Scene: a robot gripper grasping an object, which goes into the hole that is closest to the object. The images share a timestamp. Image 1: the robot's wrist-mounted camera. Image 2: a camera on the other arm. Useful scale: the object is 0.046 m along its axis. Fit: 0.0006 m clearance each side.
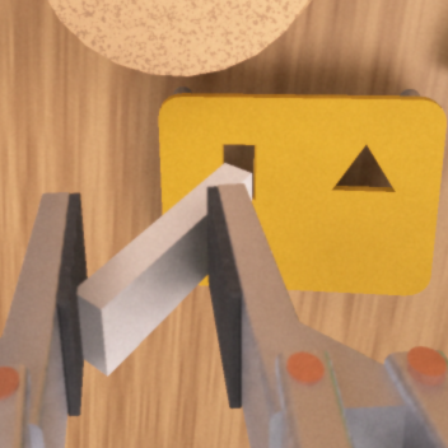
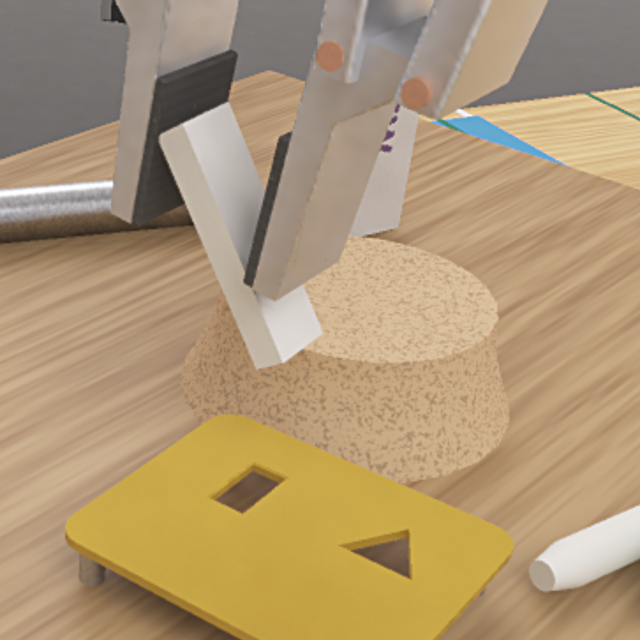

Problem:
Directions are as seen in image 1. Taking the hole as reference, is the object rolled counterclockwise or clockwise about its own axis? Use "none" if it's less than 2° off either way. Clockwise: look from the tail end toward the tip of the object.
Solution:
none
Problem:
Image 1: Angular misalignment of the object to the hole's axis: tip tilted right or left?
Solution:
Right
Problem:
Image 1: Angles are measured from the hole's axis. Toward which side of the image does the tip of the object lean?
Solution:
Right
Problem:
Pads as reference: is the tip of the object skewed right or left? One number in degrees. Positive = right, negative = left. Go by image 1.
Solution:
41
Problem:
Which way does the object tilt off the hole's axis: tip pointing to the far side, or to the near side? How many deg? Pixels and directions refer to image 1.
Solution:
Near side, 1°
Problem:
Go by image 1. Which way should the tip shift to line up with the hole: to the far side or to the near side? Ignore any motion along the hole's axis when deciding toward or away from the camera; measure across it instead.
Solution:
Far side
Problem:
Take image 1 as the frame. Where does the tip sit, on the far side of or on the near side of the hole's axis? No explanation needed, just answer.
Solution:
Near side
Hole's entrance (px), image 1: (238,172)
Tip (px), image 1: (238,196)
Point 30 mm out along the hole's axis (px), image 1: (241,251)
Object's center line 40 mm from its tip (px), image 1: (113,312)
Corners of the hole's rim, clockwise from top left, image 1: (223,145), (254,145), (254,198), (223,197)
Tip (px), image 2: (290,351)
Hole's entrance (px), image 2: (248,486)
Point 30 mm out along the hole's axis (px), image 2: (264,351)
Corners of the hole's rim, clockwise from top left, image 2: (209,496), (253,462), (286,477), (242,512)
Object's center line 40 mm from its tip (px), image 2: (205,149)
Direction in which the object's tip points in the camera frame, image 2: [0.41, 0.87, 0.27]
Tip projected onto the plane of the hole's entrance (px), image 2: (274,462)
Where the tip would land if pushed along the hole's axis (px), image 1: (236,135)
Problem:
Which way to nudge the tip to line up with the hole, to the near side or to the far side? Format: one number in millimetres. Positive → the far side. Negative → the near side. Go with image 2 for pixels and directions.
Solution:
-9
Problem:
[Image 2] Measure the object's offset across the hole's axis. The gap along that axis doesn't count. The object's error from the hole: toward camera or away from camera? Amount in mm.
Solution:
Away from camera, 9 mm.
